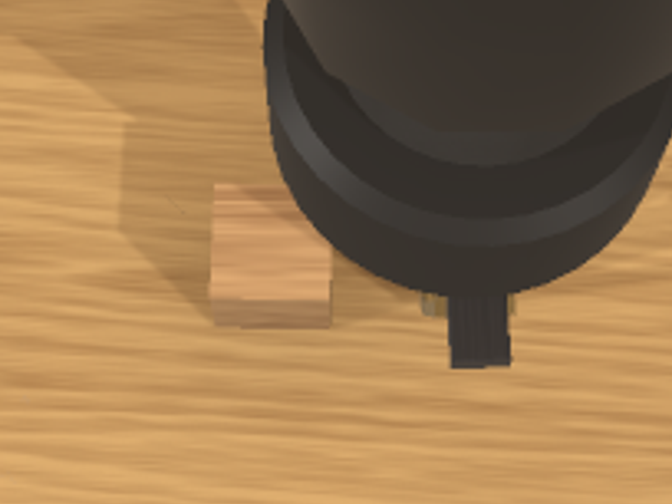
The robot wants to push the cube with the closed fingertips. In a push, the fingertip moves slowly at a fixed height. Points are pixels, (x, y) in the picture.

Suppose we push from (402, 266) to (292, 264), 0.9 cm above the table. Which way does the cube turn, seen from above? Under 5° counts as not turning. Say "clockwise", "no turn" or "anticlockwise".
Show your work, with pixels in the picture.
In the picture, it goes mostly left.
The center of mass is at (272, 257). Projected to the push's height, it's at (273, 263).
The push's line passes through the center of mass.
Pushing left, through the center of mass, slides it with almost no turn.
Answer: no turn
